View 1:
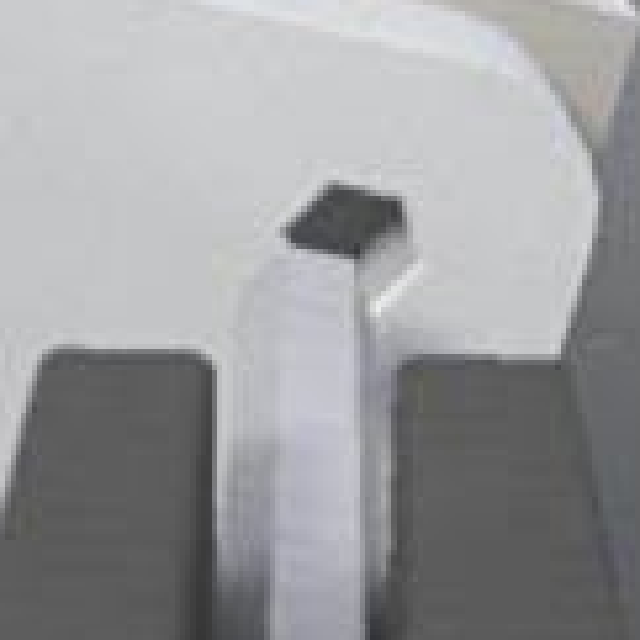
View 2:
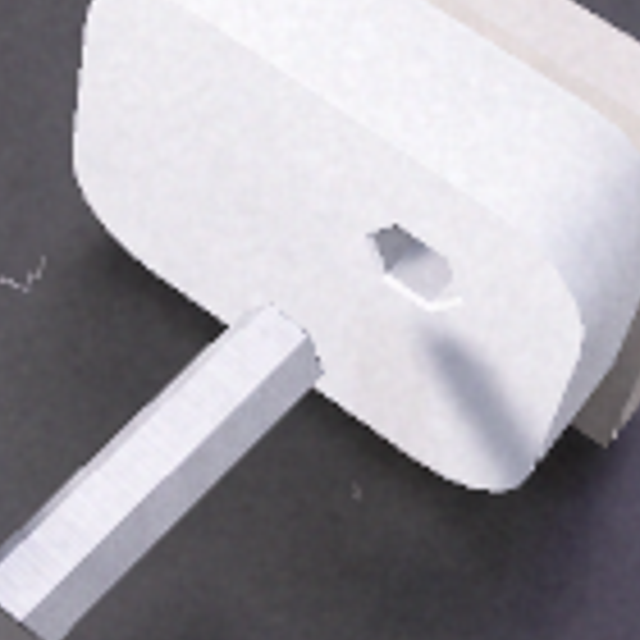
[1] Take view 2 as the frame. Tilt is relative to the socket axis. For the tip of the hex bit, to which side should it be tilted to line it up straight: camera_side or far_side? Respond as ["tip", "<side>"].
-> ["tip", "far_side"]

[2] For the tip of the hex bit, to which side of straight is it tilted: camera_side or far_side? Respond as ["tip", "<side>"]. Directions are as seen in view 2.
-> ["tip", "camera_side"]

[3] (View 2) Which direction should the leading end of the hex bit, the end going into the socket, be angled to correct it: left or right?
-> left

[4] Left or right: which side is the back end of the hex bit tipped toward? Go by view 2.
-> Left

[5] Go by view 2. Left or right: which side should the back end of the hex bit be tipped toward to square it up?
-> Right

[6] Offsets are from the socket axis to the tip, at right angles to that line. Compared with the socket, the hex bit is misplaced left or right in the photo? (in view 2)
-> Left

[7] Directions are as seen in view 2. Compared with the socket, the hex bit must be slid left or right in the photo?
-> Right

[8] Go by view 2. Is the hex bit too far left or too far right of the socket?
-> left
